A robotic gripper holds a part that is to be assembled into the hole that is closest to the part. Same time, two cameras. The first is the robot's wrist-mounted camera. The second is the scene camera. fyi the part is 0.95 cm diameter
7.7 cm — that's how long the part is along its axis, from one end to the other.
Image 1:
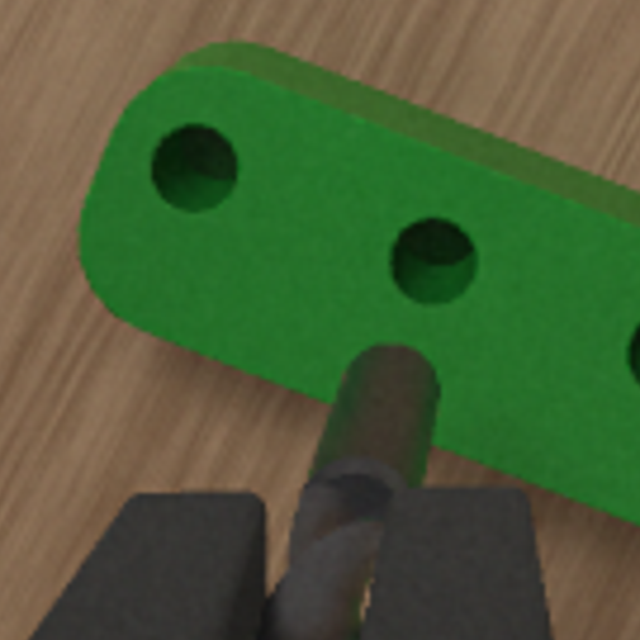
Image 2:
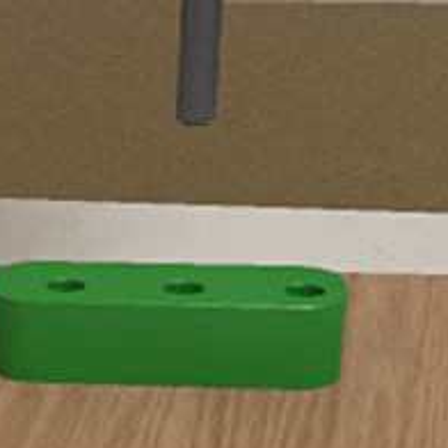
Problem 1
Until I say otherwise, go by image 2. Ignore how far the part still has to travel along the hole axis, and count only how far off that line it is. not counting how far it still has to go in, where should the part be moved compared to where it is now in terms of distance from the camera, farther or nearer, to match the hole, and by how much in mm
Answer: nearer, 2.8 mm

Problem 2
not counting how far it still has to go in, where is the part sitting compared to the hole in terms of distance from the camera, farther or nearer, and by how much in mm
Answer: farther, 2.8 mm

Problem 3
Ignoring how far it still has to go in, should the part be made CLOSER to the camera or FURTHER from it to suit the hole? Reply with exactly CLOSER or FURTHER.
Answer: CLOSER
